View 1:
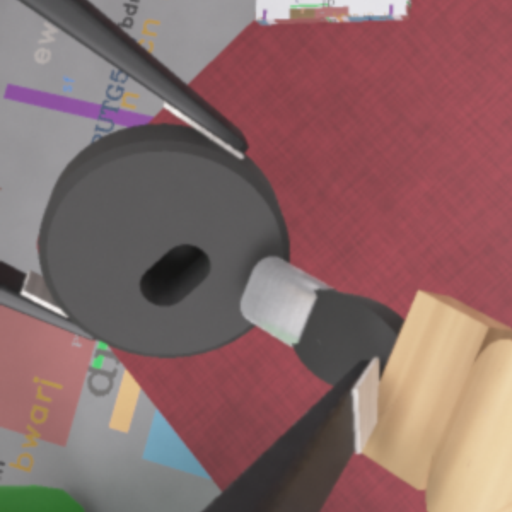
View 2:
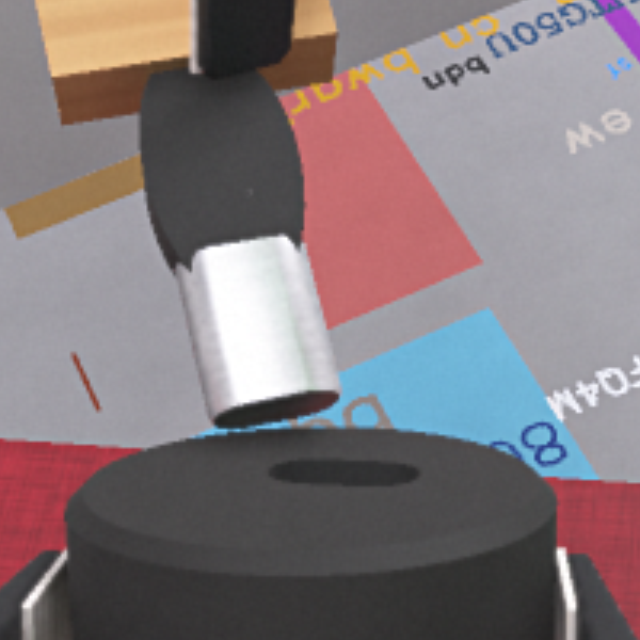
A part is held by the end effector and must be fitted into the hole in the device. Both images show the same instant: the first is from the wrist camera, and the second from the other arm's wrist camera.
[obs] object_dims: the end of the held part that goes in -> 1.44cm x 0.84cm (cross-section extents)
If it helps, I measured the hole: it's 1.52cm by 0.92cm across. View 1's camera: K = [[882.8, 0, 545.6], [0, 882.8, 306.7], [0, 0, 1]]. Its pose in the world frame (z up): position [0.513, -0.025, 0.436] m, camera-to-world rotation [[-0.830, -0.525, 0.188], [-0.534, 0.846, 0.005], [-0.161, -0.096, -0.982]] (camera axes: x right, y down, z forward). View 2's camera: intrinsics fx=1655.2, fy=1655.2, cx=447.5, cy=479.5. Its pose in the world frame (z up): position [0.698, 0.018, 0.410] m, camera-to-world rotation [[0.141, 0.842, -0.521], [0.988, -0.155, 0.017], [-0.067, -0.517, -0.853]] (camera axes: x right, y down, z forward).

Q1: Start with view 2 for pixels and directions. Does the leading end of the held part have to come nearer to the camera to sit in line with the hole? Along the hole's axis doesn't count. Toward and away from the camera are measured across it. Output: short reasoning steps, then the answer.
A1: View 2: leading end at (276, 409), hole at (344, 472)
View 1: leading end at (261, 287), hole at (175, 275)
Let g be the gap along the axis, d the offset away from view 2's camera, and s the offset to the right in view 2
s ≈ -6.6 mm
In view 2 it looks 6.7 mm out along the axis: 0.96 g + 0.26 d + 0.01 s = 6.7
In view 1 it looks 16.4 mm across the axis (right is positive): 0.87 d - 0.49 s = 16.4
Solving: g = 2.9 mm, d = 15.1 mm
So: yes
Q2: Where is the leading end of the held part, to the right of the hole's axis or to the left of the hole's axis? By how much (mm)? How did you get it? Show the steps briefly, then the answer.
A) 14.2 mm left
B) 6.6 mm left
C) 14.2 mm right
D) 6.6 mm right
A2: Leading end at (276, 409), hole at (344, 472)
Gap along the axis ≈ 2.9 mm
Pushed straight in, it lands at (277, 436)
Its miss has a component of 65.5 px to the left
Scale that way ≈ 9.87 px/mm
Offset = 65.5 / 9.87 = 6.6 mm
So: B
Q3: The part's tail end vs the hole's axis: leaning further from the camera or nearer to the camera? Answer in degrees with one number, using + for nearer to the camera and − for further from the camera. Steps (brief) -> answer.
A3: If it were straight, the part would be seen about 77° from end-on
It's seen about 109° from end-on
Its tail end leans 109 - 77 = 32° further from the camera, so its leading end points nearer to the camera
So: -32
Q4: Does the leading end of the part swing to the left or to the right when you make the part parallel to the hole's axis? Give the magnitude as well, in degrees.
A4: left, 12 deg
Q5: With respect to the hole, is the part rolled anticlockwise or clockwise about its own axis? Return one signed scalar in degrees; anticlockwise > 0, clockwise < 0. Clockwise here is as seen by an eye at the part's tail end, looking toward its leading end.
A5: 21
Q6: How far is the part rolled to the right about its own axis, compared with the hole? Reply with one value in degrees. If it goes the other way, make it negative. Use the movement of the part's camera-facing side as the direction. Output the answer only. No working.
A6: 21
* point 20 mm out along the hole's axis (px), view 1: (176, 316)
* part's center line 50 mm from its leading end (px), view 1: (442, 393)
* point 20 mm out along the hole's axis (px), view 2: (340, 267)
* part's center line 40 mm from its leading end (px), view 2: (198, 80)
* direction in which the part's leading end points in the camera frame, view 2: [0.25, 0.93, -0.26]
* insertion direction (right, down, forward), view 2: [0.00, 0.96, 0.27]
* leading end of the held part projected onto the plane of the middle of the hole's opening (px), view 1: (260, 282)
